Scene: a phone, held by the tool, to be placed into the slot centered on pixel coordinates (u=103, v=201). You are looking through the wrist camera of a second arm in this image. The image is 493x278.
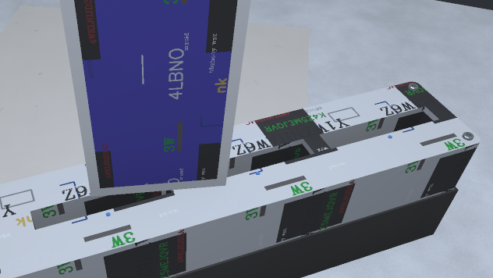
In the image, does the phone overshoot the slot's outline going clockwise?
Yes.
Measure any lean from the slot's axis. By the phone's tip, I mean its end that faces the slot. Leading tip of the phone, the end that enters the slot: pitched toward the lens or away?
Away
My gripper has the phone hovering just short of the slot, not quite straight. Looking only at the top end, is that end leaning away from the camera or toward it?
Toward the camera.
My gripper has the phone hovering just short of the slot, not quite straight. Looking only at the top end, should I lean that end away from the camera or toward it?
Away from the camera.
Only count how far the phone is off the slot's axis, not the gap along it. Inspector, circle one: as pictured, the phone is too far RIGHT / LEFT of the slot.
Right
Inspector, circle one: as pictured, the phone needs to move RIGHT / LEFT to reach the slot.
Left
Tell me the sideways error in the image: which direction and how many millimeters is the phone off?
Right, 25.6 mm
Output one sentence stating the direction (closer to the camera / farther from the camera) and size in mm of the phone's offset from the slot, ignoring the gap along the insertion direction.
The phone is 5.7 mm farther from the camera.
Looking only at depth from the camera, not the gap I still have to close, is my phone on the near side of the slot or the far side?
It's on the far side.
